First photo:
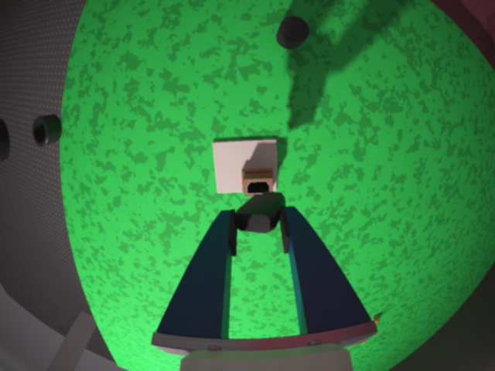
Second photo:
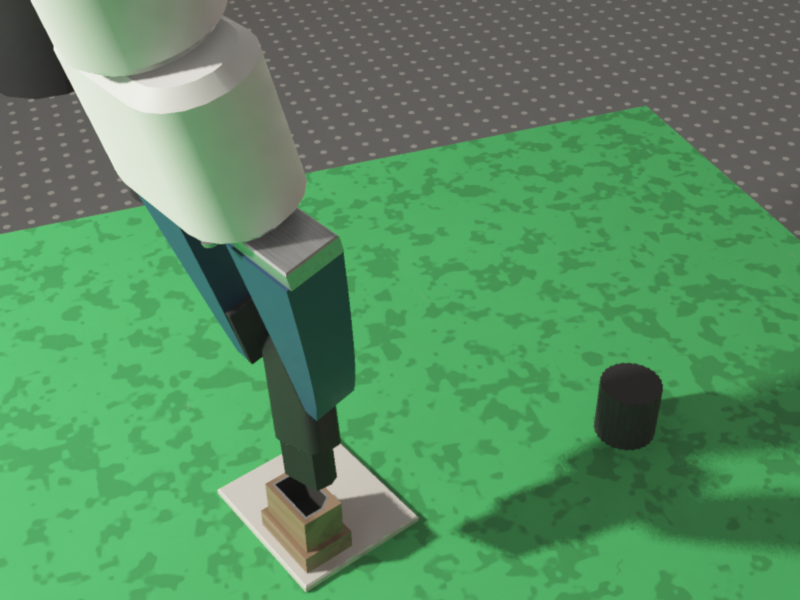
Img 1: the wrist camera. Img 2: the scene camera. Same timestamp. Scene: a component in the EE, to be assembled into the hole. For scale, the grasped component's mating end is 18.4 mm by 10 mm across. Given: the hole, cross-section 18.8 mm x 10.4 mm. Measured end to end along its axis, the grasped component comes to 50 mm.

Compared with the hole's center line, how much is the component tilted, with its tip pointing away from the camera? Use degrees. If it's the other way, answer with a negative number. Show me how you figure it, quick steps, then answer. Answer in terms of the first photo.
Tip at [273, 198]
30 mm back along its center line: [262, 211]
If it were straight, that would be at [277, 217]
The difference has a component of 7.5 px nearer to the camera
At about 1.37 px/mm, that's 7.5 / 1.37 = 5.5 mm
Its back end leans asin(5.5 / 30) = 11° that way, so its tip points further from the camera
=> +11
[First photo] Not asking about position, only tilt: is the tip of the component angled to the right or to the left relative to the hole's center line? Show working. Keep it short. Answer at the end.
Tip at [273, 198]
30 mm back along its center line: [262, 211]
If it were straight, that would be at [277, 217]
The difference has a component of 14.4 px to the left
At about 1.58 px/mm, that's 14.4 / 1.58 = 9.1 mm
Its back end leans asin(9.1 / 30) = 18° that way, so its tip points to the right
=> Right
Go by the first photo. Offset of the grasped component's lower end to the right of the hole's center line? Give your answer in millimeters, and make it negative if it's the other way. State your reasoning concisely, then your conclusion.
Tip at [273, 198], hole at [258, 187]
Gap along the axis ≈ 18.0 mm
Pushed straight in, it lands at [270, 188]
Its miss has a component of 12.2 px to the right
Scale that way ≈ 1.2 px/mm
Offset = 12.2 / 1.2 = 10.2 mm
=> +10.2
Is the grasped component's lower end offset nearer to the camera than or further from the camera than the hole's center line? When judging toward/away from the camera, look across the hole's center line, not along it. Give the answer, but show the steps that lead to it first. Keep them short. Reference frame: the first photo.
The first photo: tip at [273, 198], hole at [258, 187]
The second photo: tip at [313, 477], hole at [302, 493]
Let g be the gap along the axis, d the offset away from the first photo's camera, and s the offset to the right in the first photo
s ≈ 10.2 mm
In the first photo it looks 9.1 mm out along the axis: 0.38 g + 0.92 d - 0.07 s = 9.1
In the second photo it looks 4.7 mm out along the axis: 0.67 g - 0.47 d - 0.58 s = 4.7
Solving: g = 18.1 mm, d = 3.2 mm
=> Further
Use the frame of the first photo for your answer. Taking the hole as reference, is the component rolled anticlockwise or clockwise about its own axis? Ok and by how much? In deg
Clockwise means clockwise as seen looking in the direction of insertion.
Anticlockwise, 2°
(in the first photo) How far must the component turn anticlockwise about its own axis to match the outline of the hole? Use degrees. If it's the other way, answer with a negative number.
-2
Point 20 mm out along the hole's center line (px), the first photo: [259, 197]
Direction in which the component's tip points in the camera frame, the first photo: [0.34, -0.23, 0.91]
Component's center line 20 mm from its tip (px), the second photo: [305, 421]
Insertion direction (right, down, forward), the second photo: [0.02, 0.78, 0.62]
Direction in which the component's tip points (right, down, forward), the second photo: [0.11, 0.94, 0.31]
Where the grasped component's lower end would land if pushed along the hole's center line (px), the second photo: [316, 514]
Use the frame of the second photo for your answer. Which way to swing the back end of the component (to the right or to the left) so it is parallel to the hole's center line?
Right
